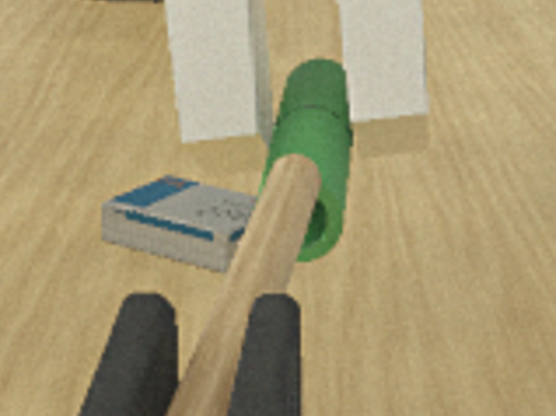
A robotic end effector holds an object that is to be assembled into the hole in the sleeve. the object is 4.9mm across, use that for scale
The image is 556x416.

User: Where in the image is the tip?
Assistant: (295, 179)
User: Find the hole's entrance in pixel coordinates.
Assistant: (298, 220)
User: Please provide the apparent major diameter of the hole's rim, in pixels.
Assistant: 59 px
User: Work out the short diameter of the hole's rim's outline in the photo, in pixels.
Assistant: 54 px
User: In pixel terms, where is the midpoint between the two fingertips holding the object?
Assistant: (216, 363)
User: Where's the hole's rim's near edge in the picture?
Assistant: (303, 193)
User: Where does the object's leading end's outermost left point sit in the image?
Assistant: (270, 174)
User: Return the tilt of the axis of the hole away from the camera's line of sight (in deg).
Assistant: 27.7°
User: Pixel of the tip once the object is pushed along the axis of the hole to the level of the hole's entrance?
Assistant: (298, 161)
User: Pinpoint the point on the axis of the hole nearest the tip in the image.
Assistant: (294, 240)
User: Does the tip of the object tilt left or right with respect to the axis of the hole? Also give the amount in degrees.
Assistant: Right, 3.8°
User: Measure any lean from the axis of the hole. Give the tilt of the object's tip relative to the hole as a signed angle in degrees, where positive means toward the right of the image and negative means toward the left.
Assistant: +3.8°
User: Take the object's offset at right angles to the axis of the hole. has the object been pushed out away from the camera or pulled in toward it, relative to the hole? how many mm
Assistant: pulled in toward the camera, 6 mm
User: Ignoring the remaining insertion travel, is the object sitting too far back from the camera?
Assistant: No.
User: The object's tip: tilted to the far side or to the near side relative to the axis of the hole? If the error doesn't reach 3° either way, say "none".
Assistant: Far side
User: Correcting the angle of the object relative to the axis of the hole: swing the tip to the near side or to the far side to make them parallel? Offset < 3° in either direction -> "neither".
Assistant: Near side
